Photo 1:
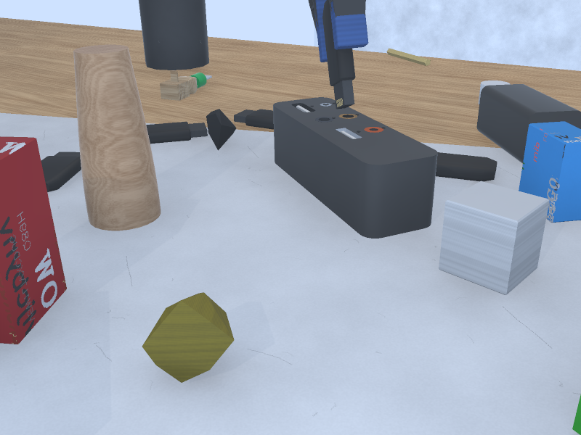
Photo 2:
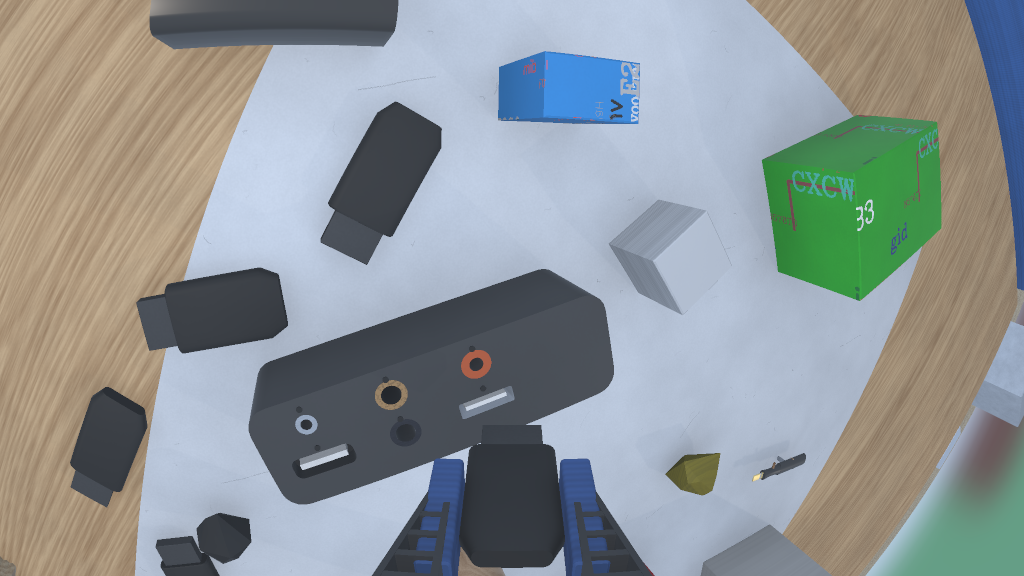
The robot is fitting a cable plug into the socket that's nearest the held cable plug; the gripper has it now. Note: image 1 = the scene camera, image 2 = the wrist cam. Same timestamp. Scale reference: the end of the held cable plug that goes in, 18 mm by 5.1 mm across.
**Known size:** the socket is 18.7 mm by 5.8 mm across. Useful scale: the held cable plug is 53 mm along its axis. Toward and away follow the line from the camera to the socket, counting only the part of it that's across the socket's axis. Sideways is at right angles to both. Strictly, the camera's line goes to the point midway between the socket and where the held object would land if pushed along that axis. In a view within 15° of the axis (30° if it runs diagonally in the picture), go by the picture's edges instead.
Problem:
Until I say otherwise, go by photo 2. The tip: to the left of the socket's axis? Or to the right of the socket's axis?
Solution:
Right

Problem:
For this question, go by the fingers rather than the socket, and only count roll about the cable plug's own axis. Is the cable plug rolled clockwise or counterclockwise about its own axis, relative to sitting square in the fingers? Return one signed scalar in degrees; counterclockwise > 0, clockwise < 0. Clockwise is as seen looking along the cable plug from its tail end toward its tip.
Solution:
0.0

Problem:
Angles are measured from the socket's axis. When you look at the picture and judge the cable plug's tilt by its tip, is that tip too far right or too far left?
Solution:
The tip is too far right.

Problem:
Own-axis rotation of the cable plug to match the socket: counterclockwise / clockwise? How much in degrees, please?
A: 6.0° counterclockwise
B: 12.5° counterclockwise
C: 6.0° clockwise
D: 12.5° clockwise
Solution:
B

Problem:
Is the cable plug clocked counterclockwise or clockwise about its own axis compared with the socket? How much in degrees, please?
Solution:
Clockwise, 12.5°

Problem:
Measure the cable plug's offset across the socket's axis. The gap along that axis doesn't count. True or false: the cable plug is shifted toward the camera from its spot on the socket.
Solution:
False

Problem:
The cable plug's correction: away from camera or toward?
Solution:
Toward the camera.
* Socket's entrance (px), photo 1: (348, 133)
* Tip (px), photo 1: (345, 106)
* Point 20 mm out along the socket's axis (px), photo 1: (349, 94)
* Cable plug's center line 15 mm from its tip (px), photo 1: (341, 76)
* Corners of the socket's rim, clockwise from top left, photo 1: (335, 129), (345, 127), (362, 137), (352, 139)
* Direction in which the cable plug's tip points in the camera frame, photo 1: [0.12, 0.99, 0.08]
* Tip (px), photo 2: (512, 431)
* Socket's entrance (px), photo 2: (487, 402)
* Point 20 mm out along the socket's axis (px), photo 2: (508, 433)
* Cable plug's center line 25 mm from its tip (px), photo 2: (512, 483)
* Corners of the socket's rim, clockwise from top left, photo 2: (458, 405), (511, 385), (515, 399), (462, 419)
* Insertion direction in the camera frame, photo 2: [-0.35, -0.27, 0.90]
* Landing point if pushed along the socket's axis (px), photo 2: (496, 408)
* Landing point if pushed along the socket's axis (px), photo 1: (344, 135)

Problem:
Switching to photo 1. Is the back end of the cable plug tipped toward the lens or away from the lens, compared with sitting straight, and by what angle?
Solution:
Away from the lens, 19.5°

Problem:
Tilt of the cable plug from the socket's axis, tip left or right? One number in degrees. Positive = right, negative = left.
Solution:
+7.7

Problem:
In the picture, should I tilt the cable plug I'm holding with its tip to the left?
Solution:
Yes
